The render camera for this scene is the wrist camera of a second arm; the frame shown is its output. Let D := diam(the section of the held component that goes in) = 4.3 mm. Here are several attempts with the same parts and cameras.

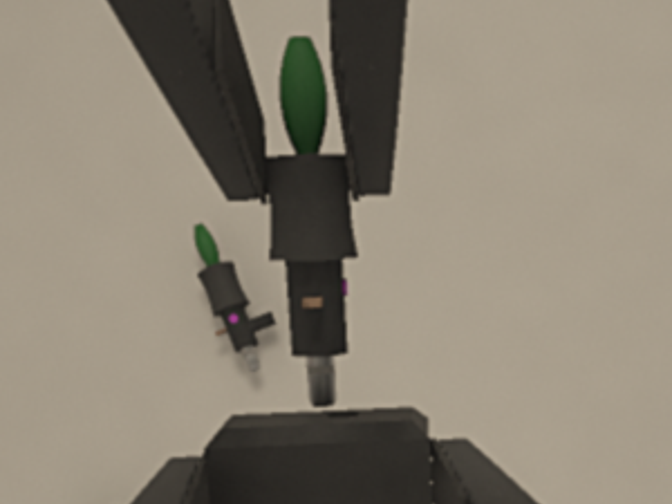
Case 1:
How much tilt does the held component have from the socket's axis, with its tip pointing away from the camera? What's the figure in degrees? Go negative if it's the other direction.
-1
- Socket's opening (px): (343, 414)
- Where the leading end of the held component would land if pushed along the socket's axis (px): (323, 409)
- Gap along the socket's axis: 0.6 mm

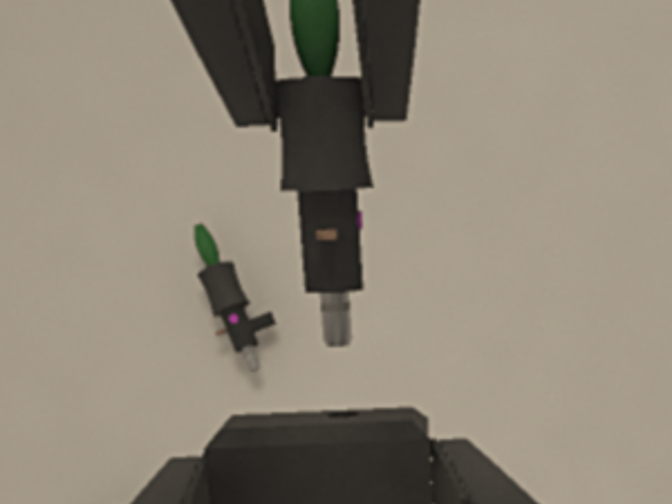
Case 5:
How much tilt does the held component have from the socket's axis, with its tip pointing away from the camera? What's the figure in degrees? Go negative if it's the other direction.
0
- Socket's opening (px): (343, 414)
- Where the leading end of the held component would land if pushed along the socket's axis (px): (343, 414)
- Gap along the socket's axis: 10.2 mm

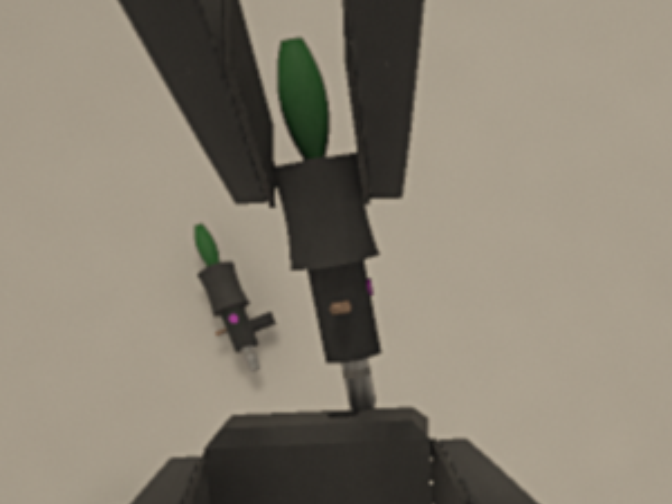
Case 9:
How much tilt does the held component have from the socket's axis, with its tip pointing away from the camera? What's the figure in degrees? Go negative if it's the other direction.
0
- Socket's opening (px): (343, 414)
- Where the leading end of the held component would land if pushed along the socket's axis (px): (364, 411)
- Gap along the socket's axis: 0.4 mm

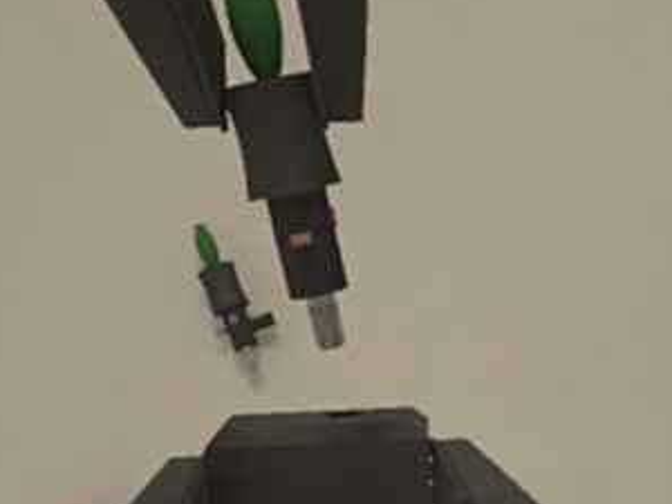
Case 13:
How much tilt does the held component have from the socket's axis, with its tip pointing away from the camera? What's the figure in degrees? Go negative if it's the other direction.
2
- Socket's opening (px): (343, 414)
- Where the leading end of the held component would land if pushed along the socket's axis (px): (337, 419)
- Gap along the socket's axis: 10.5 mm

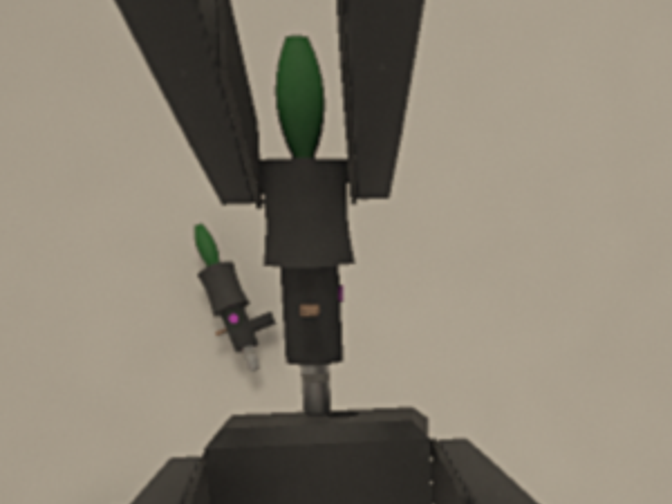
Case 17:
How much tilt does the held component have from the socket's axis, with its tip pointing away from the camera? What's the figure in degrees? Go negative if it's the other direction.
0
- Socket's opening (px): (343, 414)
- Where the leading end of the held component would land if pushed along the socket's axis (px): (317, 415)
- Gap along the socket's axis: 0.2 mm

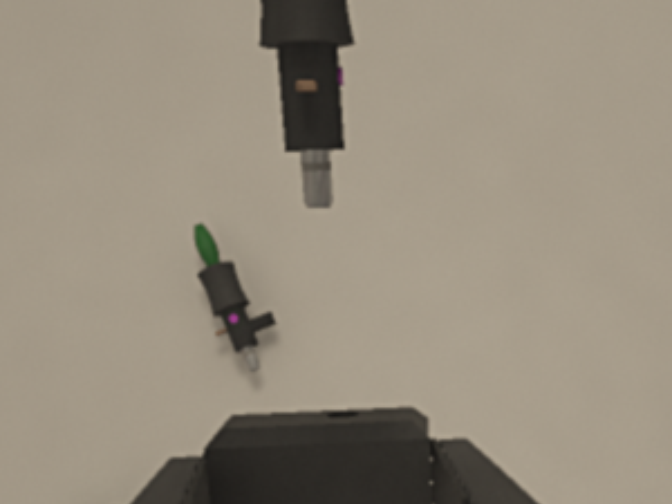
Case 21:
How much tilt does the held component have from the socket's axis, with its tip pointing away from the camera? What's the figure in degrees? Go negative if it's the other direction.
0
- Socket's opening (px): (343, 414)
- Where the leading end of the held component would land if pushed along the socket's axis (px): (333, 409)
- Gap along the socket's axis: 29.4 mm
